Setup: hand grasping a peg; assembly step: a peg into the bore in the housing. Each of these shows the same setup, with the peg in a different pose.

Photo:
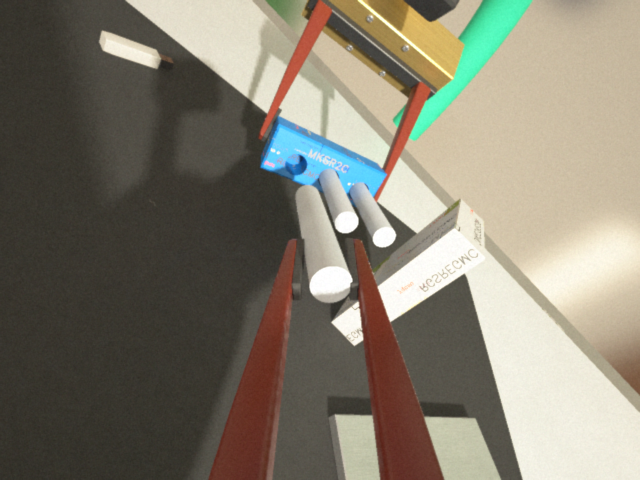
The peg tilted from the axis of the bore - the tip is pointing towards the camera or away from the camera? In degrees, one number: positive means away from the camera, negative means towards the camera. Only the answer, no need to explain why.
7
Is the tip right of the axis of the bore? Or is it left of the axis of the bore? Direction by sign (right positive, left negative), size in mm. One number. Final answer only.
2.2
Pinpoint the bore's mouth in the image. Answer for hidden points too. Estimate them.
(296, 164)
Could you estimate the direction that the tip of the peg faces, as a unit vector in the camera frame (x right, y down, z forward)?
[-0.12, -0.43, 0.90]

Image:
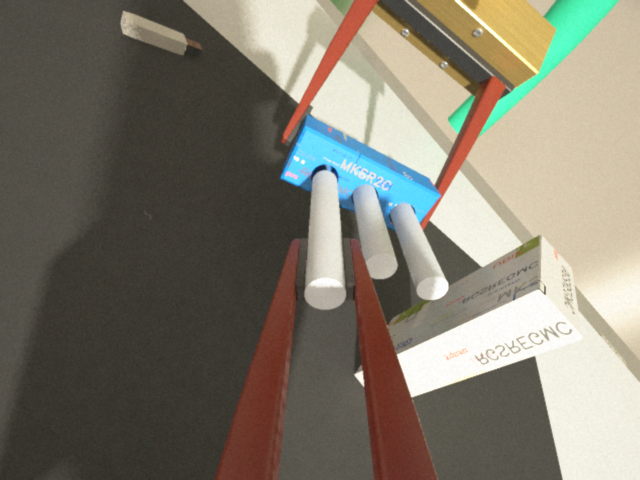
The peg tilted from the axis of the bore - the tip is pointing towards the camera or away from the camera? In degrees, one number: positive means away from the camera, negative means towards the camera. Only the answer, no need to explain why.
0
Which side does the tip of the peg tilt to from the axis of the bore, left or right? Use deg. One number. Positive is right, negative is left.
0
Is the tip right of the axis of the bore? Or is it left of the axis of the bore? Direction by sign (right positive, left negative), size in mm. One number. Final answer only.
0.0
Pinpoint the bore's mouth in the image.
(324, 177)
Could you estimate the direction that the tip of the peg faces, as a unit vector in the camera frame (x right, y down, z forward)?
[0.01, -0.55, 0.84]
